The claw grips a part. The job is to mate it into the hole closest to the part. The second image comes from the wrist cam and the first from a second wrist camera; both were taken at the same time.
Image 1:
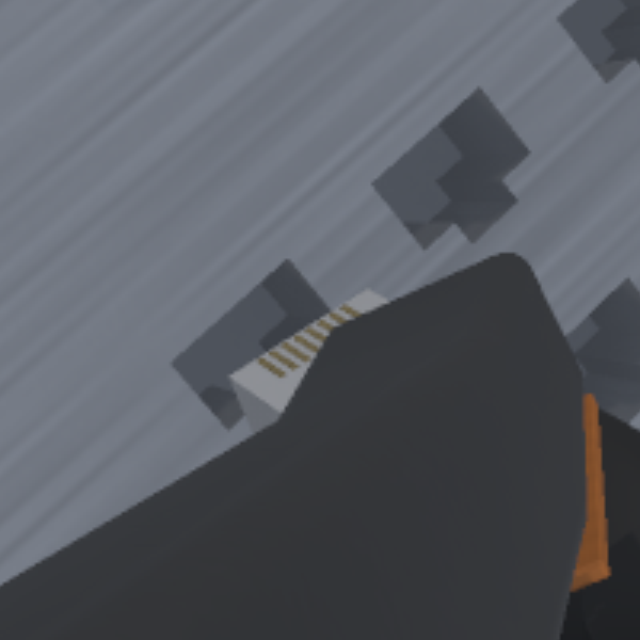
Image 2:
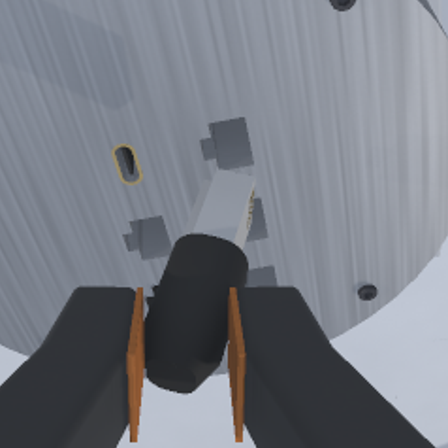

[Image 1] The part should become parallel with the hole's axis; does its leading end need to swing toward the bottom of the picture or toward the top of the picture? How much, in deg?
11° down
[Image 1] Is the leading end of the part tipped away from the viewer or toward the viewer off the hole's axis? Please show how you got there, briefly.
Leading end at [312, 369]
30 mm back along its center line: [570, 535]
If it were straight, that would be at [471, 409]
The difference has a component of 139.3 px away from the viewer
At about 16.08 px/mm, that's 139.3 / 16.08 = 8.7 mm
Its rear end leans asin(8.7 / 30) = 17° that way, so its leading end points toward the viewer
=> toward
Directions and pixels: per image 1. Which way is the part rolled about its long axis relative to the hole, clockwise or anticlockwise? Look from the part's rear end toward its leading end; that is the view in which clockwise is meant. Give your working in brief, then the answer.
Across its leading end, its midline runs from [243, 414] to [380, 325]
Matched to the hole, that would run from [250, 426] to [373, 313]
So it's rolled about 12° clockwise
=> clockwise
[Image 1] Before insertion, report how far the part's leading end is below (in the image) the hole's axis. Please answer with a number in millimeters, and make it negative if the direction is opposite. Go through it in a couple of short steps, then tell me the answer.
Leading end at [312, 369], hole at [258, 343]
Gap along the axis ≈ 13.9 mm
Pushed straight in, it lands at [258, 355]
Its miss has a component of 11.3 px toward the bottom of the picture
Scale that way ≈ 13.44 px/mm
Offset = 11.3 / 13.44 = 0.8 mm
=> 0.8
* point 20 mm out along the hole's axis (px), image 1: [340, 362]
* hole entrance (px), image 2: [231, 144]
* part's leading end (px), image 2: [235, 194]
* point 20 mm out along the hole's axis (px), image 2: [243, 221]
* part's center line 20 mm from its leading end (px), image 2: [203, 285]
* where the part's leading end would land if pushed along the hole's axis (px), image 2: [227, 143]
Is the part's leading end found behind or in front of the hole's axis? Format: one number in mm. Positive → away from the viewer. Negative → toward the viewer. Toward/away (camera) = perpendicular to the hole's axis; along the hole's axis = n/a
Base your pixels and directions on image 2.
-0.5
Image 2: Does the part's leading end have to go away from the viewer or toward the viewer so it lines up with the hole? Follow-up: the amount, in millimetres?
0.5 mm away
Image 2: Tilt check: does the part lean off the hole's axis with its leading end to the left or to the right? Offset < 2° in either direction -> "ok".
right
